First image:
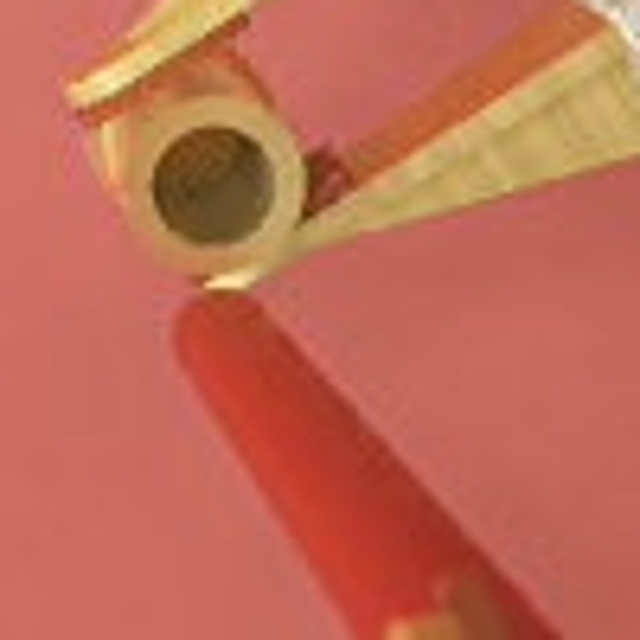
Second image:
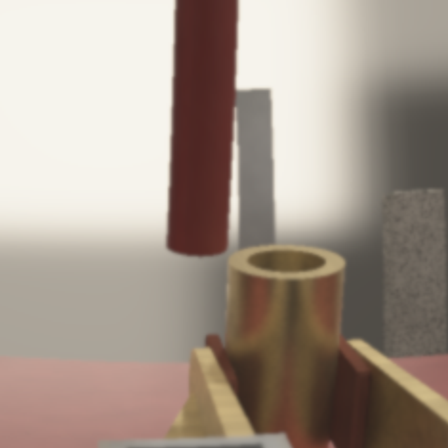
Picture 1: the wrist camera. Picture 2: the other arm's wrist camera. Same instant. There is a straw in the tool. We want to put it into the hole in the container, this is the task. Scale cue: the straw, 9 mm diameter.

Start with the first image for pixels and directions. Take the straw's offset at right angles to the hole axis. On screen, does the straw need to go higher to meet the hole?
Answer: Yes
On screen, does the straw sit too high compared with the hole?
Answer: No
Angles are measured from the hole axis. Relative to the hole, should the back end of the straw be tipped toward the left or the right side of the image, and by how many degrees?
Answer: Toward the left side, 2 degrees
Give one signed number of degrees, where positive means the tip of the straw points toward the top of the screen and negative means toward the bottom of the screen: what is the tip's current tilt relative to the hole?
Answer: -3
